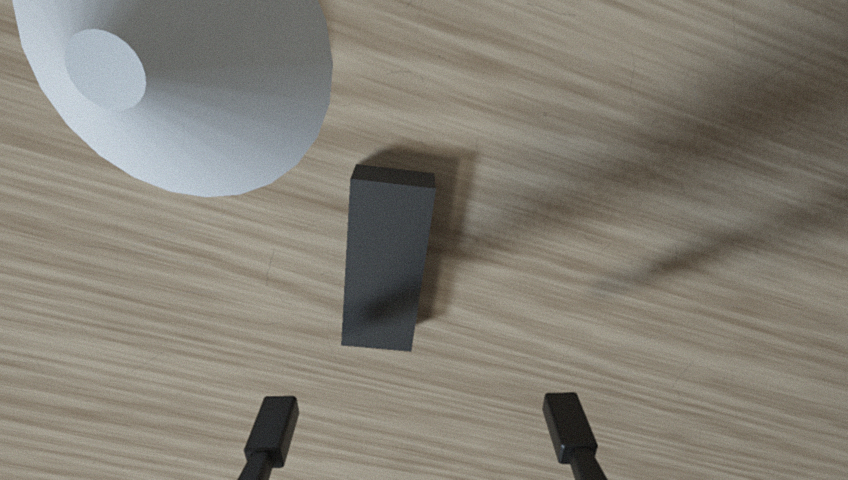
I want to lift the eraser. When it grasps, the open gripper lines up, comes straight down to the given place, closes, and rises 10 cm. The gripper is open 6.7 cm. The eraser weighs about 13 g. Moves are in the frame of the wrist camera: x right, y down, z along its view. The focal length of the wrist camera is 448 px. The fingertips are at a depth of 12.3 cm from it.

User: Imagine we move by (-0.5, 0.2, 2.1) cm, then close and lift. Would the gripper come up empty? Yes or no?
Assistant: Yes
